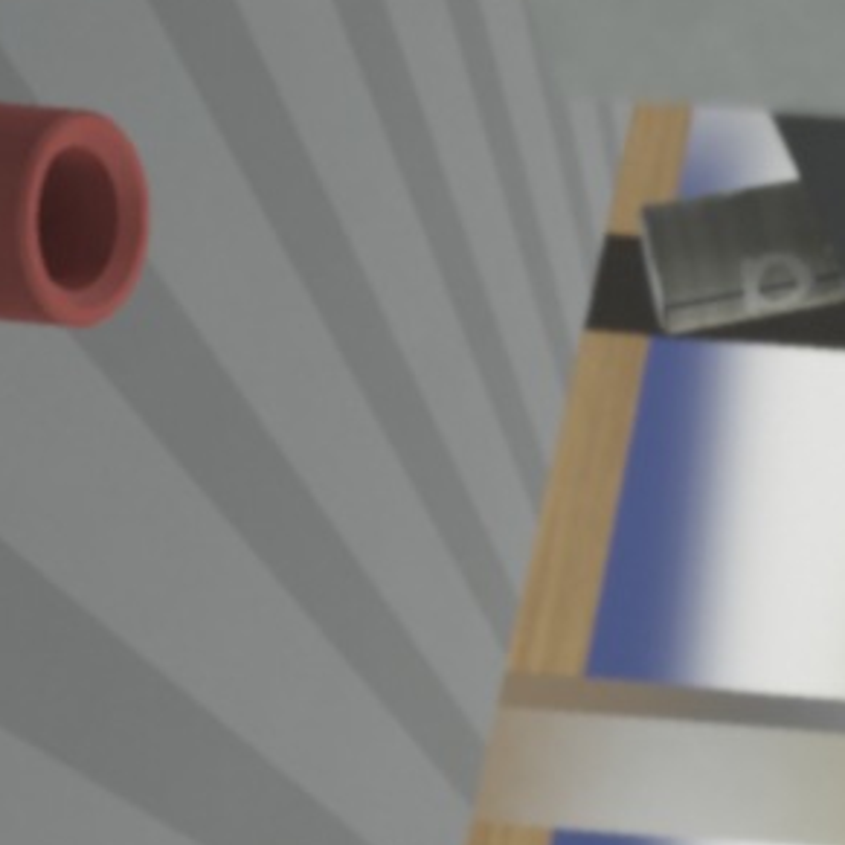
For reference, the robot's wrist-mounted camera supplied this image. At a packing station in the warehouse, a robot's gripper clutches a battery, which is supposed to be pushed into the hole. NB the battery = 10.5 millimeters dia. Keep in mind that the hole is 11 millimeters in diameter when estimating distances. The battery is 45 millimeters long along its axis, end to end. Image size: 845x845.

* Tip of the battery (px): x=650, y=269
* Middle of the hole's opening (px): x=93, y=220
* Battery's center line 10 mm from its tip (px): x=772, y=247
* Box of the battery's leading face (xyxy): [638, 208, 663, 331]
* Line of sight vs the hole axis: 60 degrees
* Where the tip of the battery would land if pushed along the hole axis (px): x=133, y=225
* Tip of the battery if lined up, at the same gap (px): x=638, y=267
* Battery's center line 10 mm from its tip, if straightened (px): x=774, y=280
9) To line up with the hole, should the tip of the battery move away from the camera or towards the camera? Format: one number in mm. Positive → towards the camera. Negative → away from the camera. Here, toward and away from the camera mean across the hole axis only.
5
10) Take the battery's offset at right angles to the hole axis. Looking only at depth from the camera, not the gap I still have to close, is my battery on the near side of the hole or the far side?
It's on the far side.
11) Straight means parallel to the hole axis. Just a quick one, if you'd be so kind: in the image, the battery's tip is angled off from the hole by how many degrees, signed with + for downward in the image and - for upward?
+16°
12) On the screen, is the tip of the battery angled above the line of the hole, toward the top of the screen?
No
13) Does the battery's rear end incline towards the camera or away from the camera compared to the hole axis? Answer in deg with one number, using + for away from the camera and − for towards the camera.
12
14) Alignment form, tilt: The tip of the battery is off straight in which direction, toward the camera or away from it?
The tip is off straight by 12° toward the camera.
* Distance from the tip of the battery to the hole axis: 5 mm
